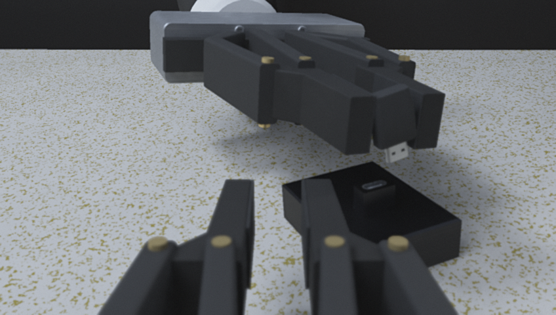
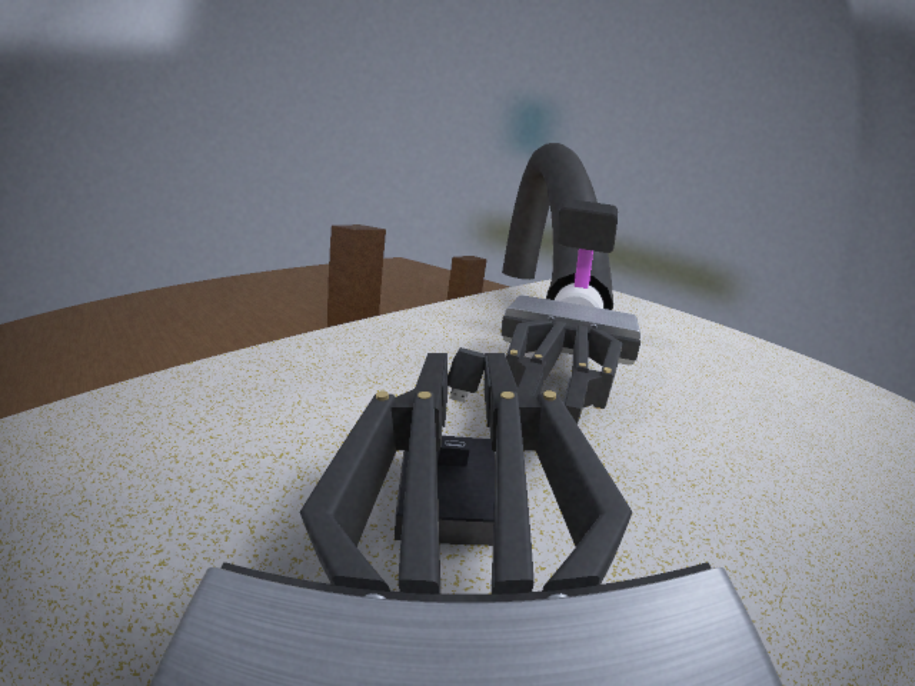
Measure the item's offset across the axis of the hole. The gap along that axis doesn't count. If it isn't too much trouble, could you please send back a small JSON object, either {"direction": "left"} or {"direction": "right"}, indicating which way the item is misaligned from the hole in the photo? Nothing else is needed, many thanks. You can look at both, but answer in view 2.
{"direction": "left"}
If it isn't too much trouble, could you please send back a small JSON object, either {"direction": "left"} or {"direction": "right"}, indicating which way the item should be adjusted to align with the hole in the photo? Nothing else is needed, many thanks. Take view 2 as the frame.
{"direction": "right"}
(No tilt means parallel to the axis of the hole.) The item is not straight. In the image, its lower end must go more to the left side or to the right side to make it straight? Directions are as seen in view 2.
right
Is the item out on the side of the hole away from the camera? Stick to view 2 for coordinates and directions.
Yes
